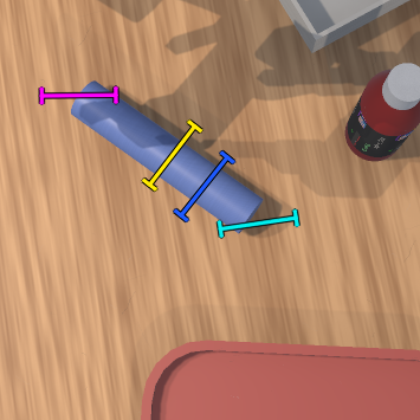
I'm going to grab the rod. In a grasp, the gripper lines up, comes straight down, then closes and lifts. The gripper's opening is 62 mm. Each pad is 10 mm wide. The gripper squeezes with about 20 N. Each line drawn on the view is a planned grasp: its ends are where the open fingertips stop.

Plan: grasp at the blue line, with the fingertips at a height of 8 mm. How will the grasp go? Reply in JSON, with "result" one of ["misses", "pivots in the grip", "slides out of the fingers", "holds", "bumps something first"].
{"result": "holds"}
